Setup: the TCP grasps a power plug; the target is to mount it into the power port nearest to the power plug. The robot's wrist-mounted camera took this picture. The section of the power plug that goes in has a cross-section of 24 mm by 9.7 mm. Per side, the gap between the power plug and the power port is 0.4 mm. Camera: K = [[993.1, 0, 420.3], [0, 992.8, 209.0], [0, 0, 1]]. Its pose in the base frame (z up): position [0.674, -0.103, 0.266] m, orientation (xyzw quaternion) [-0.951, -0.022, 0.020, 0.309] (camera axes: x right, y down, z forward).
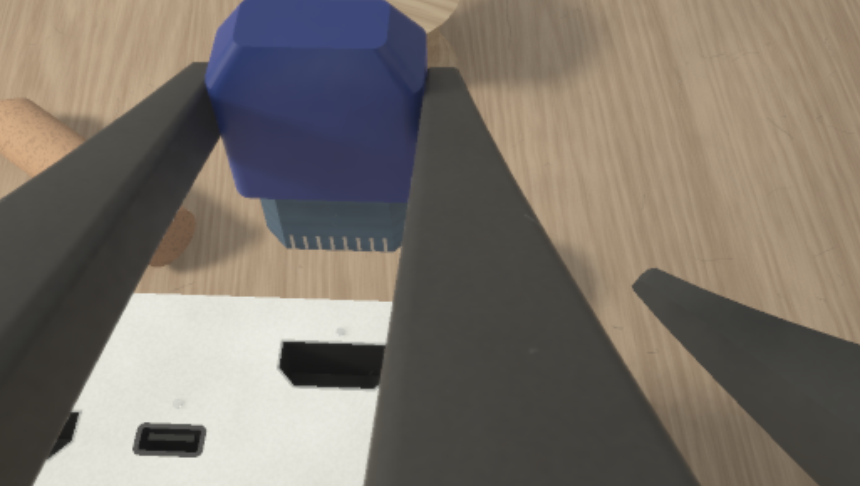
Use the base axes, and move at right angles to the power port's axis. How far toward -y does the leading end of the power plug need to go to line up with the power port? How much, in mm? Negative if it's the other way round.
-7.6
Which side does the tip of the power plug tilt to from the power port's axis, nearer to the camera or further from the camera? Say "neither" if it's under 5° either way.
neither
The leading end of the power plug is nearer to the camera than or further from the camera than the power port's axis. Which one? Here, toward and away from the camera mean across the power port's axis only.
nearer
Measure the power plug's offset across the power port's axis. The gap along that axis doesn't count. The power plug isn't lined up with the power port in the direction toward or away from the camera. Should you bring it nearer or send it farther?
Farther
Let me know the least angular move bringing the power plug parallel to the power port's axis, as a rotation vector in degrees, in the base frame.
[0, 0, 0]
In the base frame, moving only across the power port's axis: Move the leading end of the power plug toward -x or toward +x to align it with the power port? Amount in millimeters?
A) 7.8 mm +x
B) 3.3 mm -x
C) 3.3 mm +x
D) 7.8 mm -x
D
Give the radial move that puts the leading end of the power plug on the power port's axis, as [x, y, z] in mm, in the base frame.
[-7.8, 7.6, 0.0]
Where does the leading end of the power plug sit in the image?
(343, 225)
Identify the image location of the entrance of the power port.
(336, 365)
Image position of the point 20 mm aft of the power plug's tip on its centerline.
(330, 145)
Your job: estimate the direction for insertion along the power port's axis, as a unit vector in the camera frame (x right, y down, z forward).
[0.02, 0.59, 0.81]
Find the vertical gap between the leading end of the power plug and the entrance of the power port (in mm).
63.5
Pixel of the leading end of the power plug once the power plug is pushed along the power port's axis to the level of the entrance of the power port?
(369, 399)
